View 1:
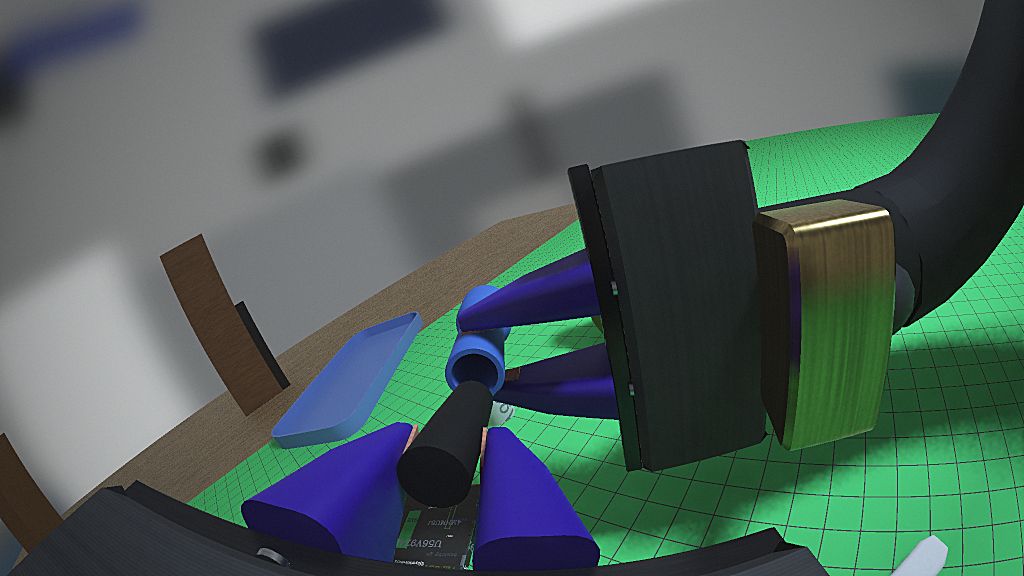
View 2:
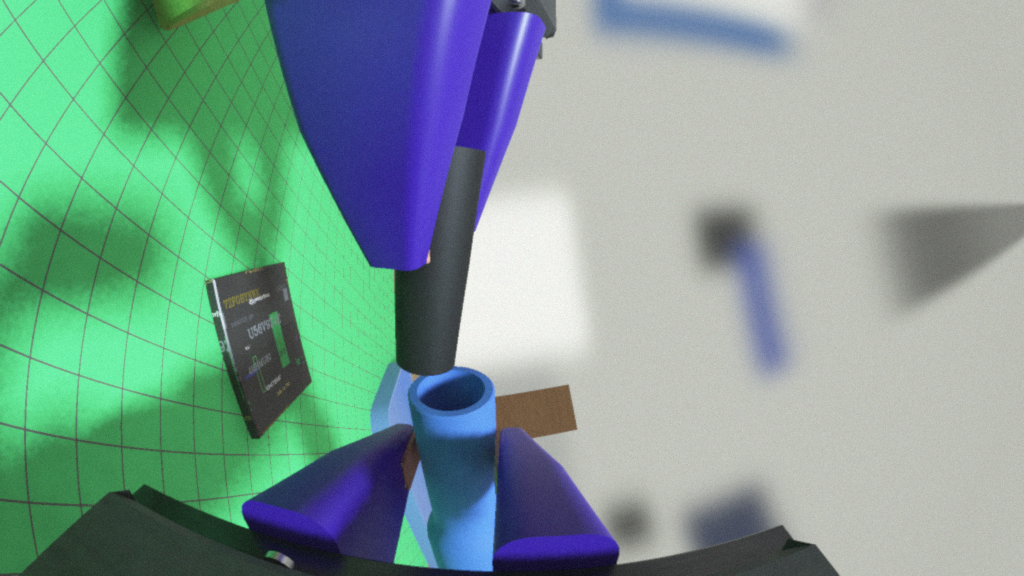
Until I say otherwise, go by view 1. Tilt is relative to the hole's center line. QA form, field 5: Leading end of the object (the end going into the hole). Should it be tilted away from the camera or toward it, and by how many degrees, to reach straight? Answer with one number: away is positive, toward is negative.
-5°

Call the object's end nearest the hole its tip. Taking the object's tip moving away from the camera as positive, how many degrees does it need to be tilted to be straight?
-5°

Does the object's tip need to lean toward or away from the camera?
It needs to lean toward the camera.

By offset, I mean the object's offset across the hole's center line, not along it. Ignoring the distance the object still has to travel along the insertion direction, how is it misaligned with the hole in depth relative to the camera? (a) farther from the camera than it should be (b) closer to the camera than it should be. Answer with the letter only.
a

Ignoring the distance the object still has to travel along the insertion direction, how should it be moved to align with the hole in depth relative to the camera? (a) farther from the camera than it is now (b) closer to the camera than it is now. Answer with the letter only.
b

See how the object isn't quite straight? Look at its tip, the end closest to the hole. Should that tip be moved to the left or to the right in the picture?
Left
